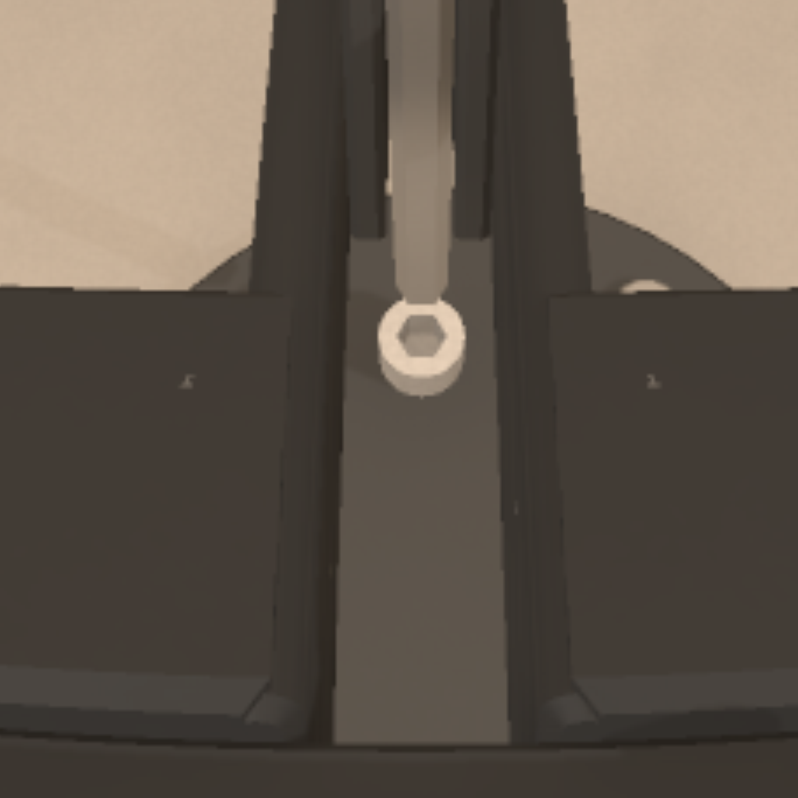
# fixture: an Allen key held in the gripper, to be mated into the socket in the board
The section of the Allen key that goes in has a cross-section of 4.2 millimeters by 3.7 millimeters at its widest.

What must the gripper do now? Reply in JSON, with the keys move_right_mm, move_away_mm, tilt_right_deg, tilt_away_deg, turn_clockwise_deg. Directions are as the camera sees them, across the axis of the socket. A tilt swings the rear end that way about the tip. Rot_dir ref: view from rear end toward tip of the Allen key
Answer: {"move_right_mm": 0.0, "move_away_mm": 0.1, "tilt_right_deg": 0, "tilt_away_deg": 0, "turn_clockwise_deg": 0}

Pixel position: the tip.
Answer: (421, 285)

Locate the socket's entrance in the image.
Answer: (421, 336)

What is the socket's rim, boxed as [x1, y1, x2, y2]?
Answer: [397, 315, 445, 356]

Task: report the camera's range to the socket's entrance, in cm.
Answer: 15.0 cm

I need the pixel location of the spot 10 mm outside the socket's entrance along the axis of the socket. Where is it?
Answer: (421, 297)

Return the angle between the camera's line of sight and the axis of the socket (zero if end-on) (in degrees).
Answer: 19 degrees

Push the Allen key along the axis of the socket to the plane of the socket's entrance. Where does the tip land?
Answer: (421, 336)

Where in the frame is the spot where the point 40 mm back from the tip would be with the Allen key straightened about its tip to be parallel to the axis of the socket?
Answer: (422, 52)
